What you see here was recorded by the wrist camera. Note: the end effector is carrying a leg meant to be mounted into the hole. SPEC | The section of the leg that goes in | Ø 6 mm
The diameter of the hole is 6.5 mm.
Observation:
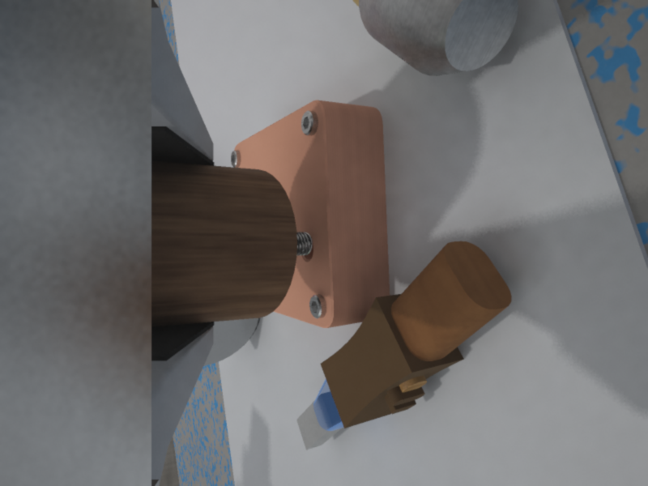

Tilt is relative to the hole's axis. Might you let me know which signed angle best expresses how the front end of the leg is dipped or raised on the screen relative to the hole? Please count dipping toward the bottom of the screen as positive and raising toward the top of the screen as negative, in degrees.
+3°

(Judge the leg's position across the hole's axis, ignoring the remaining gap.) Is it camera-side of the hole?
Yes.

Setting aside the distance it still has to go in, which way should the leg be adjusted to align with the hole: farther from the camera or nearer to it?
Farther

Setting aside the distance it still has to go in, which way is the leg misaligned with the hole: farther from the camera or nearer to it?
Nearer

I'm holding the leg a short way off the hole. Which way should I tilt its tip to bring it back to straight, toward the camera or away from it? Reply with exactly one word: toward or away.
toward

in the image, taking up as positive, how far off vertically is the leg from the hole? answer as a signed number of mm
+1 mm
